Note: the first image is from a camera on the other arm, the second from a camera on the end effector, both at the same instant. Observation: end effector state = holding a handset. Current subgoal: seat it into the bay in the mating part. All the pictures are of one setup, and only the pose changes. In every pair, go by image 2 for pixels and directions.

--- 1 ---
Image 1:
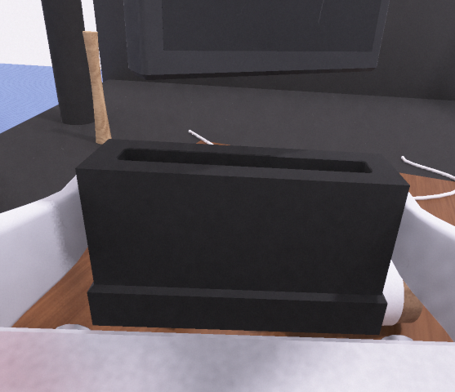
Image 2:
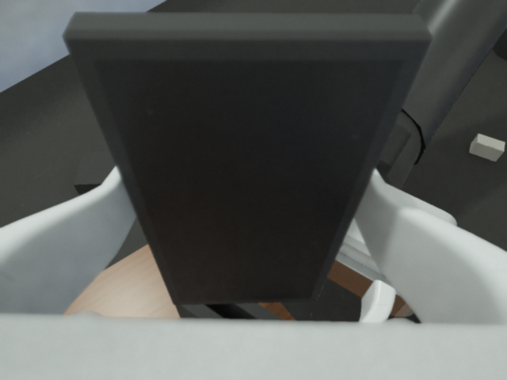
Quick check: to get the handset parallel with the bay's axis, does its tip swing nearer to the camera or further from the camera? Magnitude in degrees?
further, 0.4 degrees
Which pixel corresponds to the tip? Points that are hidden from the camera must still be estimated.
(245, 295)

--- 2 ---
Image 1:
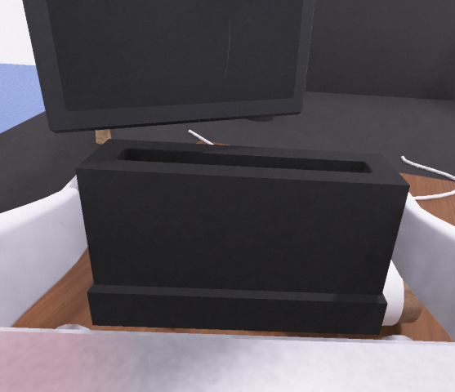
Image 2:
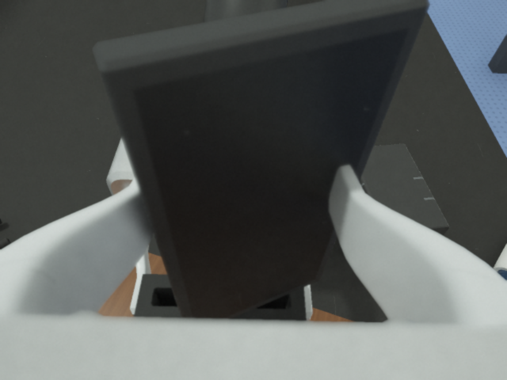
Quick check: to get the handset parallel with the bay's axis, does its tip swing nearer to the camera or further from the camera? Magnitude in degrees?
further, 2.0 degrees
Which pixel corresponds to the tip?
(254, 299)

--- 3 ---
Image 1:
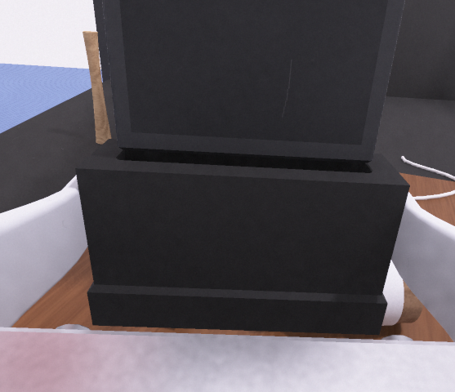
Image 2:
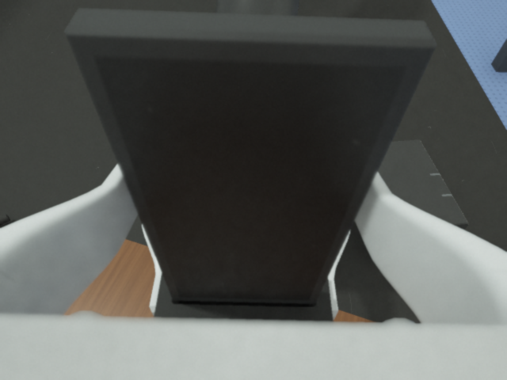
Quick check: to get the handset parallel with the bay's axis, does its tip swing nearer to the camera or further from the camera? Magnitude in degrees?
0.0 degrees
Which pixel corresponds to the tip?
(244, 294)

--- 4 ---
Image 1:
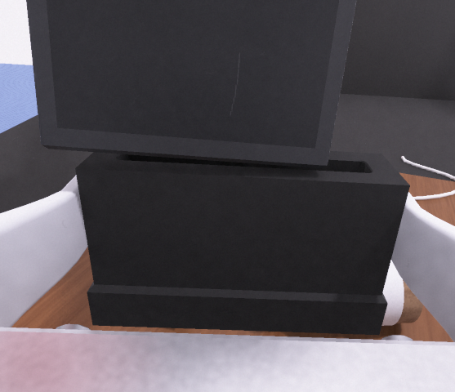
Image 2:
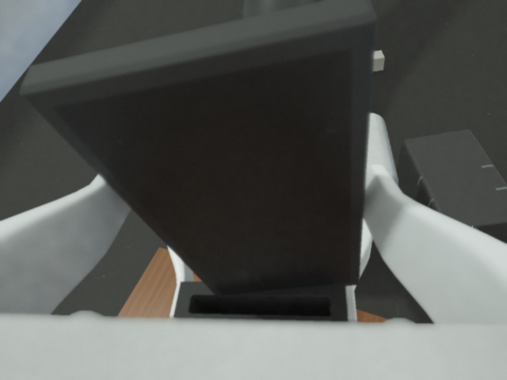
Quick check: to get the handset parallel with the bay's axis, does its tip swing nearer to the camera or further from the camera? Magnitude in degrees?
nearer, 3.7 degrees
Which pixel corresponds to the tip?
(285, 284)
